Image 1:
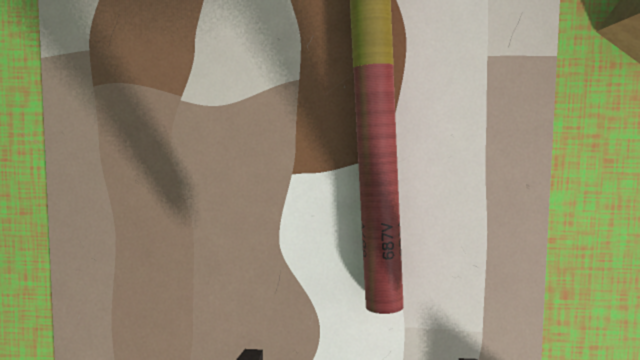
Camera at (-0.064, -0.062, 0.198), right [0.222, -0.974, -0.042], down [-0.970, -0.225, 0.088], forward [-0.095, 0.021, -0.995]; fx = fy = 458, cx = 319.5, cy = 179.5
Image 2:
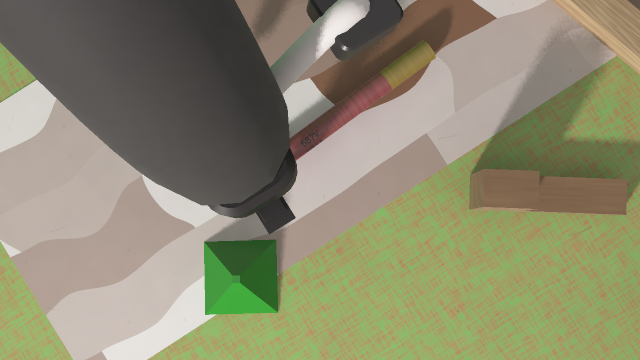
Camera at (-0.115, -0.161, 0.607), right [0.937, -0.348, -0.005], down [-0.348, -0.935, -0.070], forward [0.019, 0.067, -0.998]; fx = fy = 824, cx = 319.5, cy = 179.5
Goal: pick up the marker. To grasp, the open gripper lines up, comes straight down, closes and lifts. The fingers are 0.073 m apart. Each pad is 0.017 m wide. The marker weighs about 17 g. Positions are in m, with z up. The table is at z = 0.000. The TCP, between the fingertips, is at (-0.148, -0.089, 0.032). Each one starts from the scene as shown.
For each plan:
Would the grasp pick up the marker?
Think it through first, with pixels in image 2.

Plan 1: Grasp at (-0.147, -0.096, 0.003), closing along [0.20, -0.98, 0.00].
Open fingertips: (226, 128) and (277, 212)
Their height above the table: 0.003 m
Way in: clear.
Between the pads: nothing. They close 0.009 m to the side of it.
Answer: No.

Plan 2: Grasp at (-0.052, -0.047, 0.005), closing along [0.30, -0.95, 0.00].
Open fingertips: (320, 25) and (380, 102)
Their height above the table: 0.005 m
Way in: clear.
The fingers overlap it by 0.011 m from their tips.
Width at the pads: 0.018 m
Once gripped, the pads press on it head-on.
Weight: about 17 g
Center of mass: (353, 105), 0.018 m horizontally from the middle of where it's gripped
The pads can hold that.
Answer: Yes.

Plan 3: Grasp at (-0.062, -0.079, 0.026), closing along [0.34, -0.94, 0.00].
Open fingertips: (321, 64) and (387, 141)
Their height above the table: 0.026 m
Way in: clear.
Between the pads: nothing. They close 0.010 m short of it.
Answer: No.
